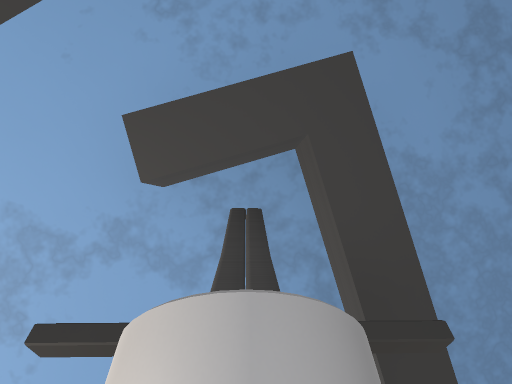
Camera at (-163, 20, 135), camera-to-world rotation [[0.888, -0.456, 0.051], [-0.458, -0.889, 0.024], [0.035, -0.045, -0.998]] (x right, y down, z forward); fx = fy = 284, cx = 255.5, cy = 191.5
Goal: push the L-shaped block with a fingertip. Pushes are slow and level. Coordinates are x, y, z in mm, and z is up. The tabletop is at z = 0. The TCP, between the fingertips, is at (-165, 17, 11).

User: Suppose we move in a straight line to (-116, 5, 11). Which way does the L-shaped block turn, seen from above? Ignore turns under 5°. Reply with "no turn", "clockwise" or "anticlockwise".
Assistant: no turn

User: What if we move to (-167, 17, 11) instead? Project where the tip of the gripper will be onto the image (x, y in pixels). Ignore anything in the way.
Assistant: (241, 214)
